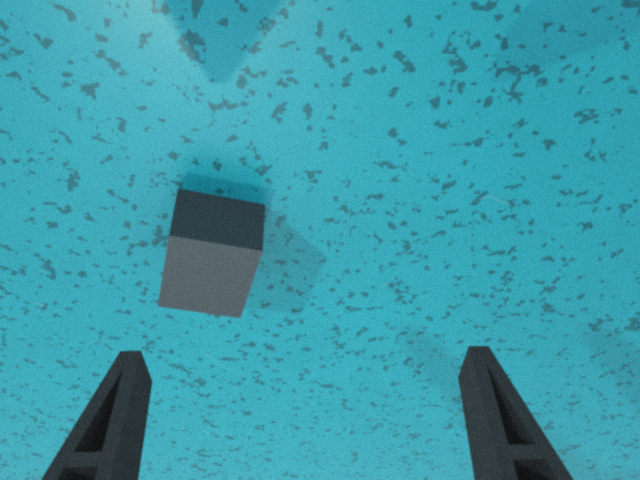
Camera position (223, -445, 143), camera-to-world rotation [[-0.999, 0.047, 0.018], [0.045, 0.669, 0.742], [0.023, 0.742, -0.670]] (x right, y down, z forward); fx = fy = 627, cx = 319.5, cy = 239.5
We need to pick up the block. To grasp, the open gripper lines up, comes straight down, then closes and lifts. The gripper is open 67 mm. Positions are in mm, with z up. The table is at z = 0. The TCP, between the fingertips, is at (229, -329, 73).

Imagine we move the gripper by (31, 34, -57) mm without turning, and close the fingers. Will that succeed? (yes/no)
yes
